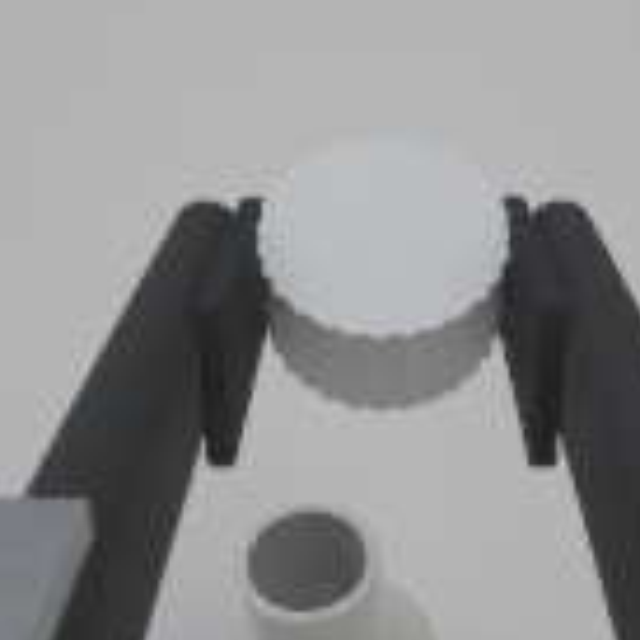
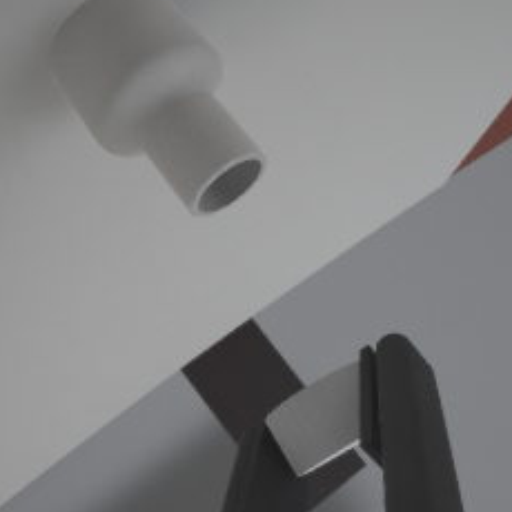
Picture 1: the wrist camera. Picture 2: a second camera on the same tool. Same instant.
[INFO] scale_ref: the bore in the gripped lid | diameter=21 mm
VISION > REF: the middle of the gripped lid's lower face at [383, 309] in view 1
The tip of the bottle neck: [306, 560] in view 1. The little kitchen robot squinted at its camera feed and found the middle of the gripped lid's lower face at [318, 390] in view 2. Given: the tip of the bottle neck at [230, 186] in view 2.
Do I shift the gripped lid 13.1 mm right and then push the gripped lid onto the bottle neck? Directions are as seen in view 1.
Not yet. That move goes the wrong way. Swing the gripped lid's back end 2 deg left and 10 deg farther from the camera, pivoting on its leading end. Shift the gripped lid 13.1 mm left. Then slide it straight on.
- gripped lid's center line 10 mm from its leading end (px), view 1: [383, 250]
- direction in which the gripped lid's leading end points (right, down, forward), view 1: [0.00, 0.60, 0.80]
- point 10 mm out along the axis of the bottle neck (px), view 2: [259, 222]
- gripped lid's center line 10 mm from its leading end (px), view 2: [343, 433]
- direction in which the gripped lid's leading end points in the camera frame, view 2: [-0.51, -0.84, 0.19]
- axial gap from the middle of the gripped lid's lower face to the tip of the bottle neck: 43.3 mm
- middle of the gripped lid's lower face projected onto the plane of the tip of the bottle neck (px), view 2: [193, 229]
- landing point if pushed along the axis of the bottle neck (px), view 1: [404, 544]

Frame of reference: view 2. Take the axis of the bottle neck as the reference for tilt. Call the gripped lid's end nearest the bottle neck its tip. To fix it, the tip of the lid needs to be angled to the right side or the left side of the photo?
It needs to be angled to the left side.

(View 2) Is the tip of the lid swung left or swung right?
It's swung right.
